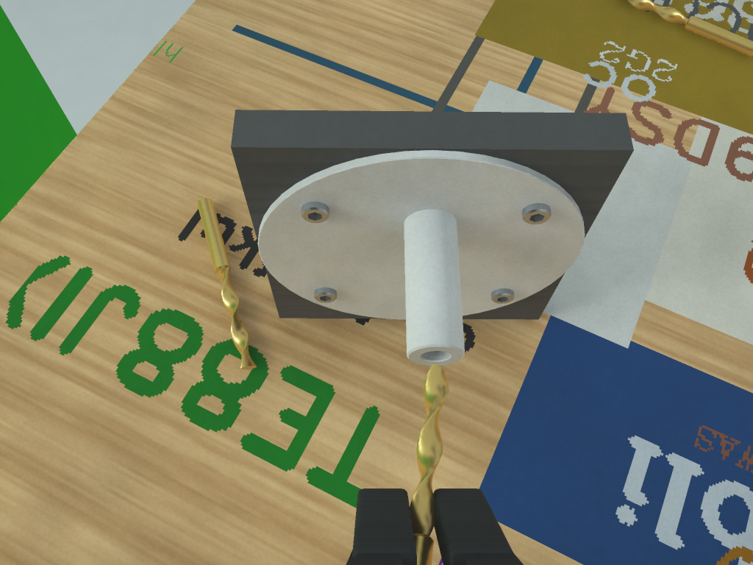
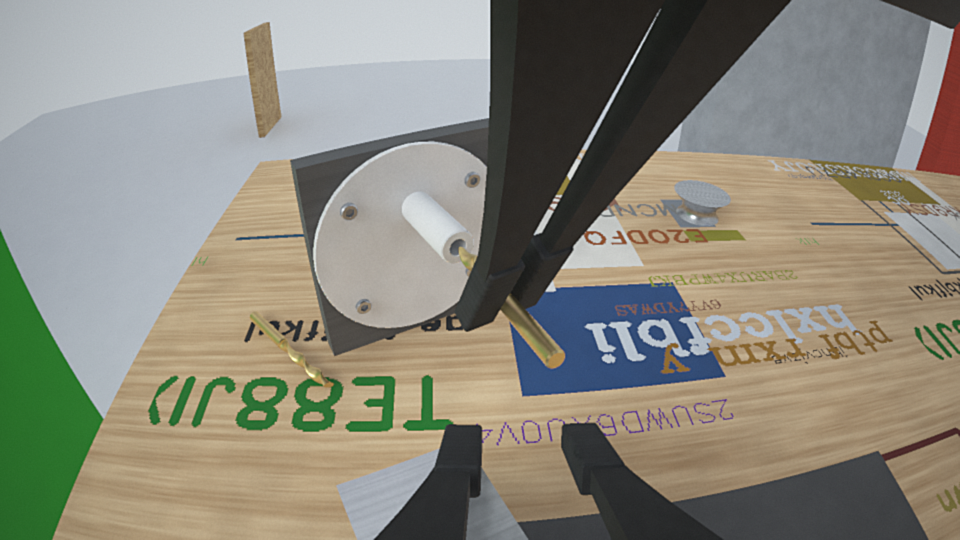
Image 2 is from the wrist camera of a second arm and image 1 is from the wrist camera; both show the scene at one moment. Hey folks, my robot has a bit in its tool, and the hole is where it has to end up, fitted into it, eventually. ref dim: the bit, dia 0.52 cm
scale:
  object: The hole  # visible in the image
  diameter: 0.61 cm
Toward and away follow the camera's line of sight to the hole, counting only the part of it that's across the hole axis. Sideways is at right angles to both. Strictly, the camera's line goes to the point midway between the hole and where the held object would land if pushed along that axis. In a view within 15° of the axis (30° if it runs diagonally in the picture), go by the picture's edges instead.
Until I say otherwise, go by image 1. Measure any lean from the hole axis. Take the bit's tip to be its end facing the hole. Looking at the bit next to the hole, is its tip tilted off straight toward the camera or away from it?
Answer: Its tip is tilted off away from the camera.

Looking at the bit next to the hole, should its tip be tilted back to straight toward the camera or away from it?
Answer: Its tip should be tilted back toward the camera.

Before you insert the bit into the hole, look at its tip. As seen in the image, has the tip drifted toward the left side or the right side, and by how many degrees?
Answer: The right side, 8 degrees

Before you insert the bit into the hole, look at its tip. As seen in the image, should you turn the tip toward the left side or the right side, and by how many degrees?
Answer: The left side, 8 degrees

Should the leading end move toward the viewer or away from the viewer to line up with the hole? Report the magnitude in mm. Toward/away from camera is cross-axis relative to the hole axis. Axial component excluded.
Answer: Toward, 1 mm

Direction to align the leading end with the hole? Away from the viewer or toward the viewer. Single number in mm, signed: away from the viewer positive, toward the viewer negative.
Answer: -1

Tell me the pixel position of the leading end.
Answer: [438, 369]

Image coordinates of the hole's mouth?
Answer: [435, 356]

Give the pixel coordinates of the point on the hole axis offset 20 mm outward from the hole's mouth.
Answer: [439, 451]

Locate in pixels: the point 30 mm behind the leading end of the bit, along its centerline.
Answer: [422, 513]

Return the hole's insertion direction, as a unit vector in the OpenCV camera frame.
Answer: [0.00, -0.89, 0.45]

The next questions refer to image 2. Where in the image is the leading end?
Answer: [463, 252]

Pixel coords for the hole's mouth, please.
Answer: [458, 247]

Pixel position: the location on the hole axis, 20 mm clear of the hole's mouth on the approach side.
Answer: [489, 278]

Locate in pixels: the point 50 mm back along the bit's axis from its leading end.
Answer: [532, 332]

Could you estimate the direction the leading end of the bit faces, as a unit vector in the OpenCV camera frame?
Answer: [-0.38, -0.42, 0.82]

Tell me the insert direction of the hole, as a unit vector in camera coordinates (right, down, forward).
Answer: [-0.52, -0.50, 0.70]

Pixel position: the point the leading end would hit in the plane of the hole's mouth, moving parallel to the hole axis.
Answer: [459, 248]

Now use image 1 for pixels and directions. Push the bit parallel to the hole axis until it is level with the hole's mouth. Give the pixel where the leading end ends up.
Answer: [437, 357]
